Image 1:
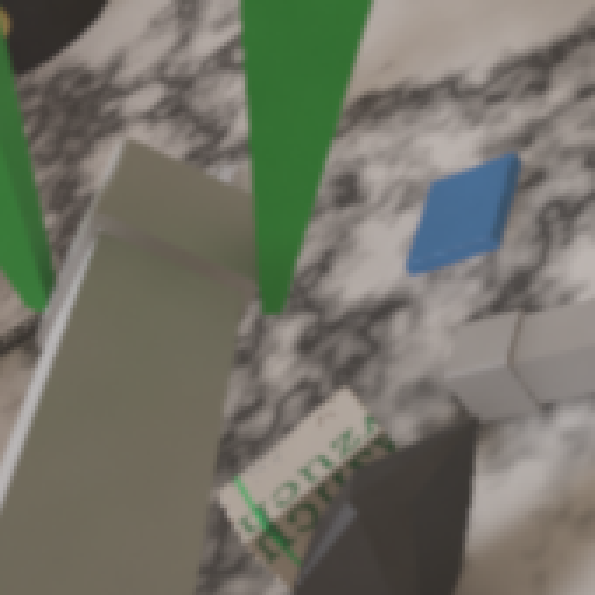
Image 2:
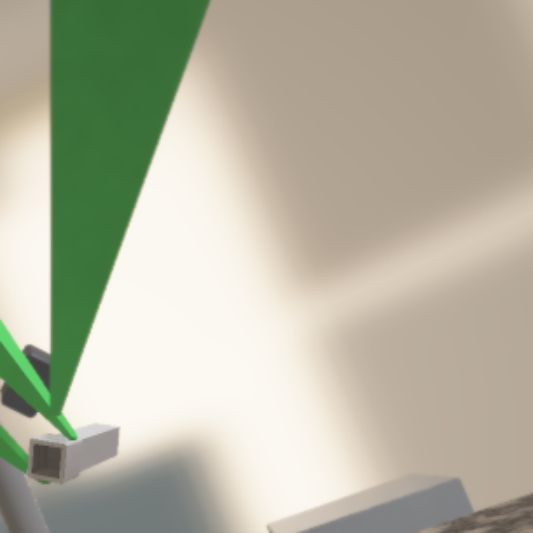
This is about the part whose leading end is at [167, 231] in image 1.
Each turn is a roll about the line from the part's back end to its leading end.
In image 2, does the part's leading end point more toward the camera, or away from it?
Toward

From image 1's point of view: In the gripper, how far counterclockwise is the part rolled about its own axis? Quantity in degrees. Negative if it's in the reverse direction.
-26

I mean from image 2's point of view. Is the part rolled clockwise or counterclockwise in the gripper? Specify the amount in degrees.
Counterclockwise, 26°
